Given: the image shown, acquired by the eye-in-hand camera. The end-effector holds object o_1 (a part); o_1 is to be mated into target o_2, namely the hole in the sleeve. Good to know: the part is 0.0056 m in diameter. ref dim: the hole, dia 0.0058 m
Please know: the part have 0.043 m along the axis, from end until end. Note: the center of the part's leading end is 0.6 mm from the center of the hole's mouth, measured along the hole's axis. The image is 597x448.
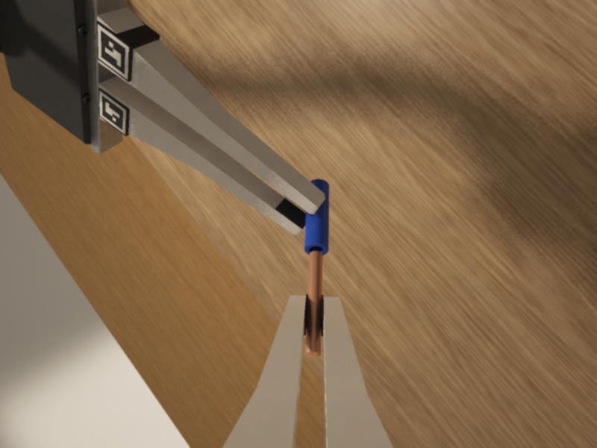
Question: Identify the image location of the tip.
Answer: (316, 253)
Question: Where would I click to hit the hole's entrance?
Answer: (316, 250)
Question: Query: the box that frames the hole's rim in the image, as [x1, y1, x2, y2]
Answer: [309, 246, 323, 254]
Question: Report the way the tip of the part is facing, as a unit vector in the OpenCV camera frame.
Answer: [0.05, -0.80, 0.59]
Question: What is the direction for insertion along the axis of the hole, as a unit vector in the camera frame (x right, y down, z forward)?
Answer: [0.05, -0.80, 0.60]
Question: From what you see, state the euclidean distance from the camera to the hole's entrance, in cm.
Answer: 15.5 cm
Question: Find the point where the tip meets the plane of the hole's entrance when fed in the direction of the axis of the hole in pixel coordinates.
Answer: (316, 251)
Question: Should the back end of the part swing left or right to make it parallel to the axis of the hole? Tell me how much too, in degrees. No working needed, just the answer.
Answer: 0°
